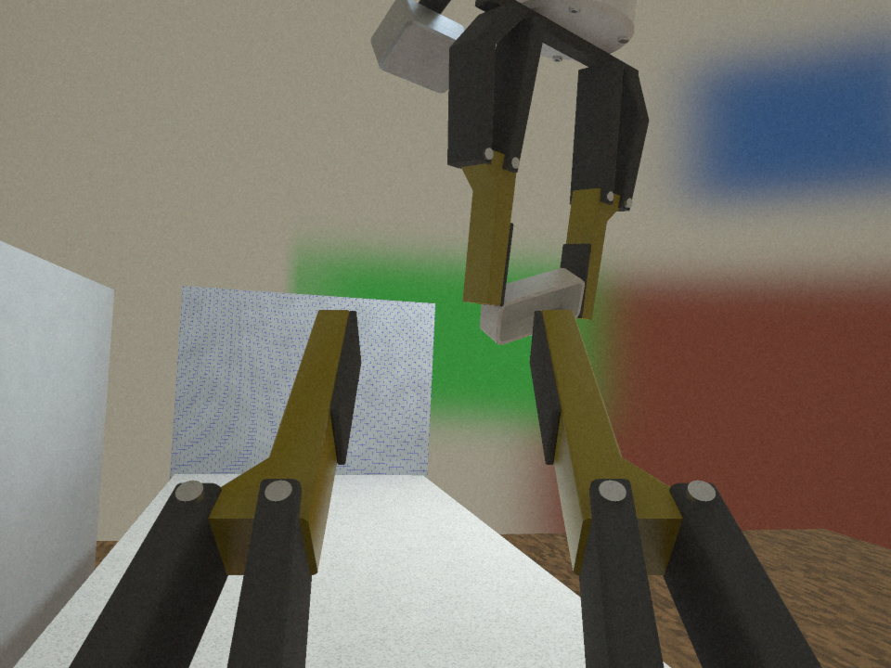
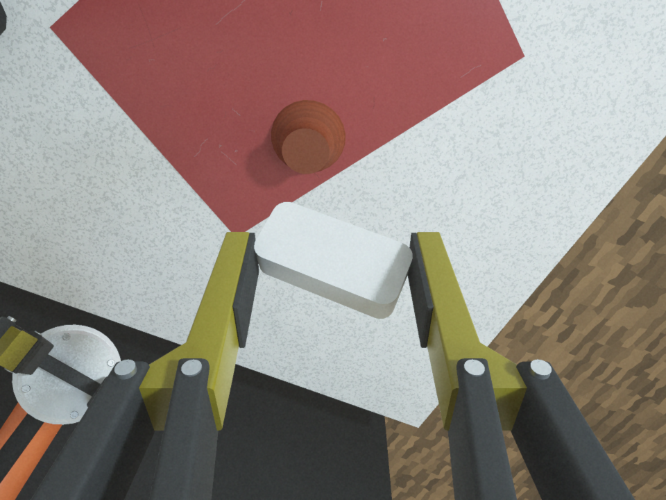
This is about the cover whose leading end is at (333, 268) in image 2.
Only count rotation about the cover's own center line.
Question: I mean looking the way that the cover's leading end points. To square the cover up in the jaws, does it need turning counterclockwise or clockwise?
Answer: counterclockwise
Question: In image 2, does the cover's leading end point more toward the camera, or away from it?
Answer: away
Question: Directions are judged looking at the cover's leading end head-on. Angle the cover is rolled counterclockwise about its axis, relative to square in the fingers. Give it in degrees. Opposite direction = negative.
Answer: 23
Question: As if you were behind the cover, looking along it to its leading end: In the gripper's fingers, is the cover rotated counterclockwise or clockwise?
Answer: clockwise
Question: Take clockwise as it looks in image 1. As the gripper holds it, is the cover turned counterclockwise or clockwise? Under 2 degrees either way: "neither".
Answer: counterclockwise
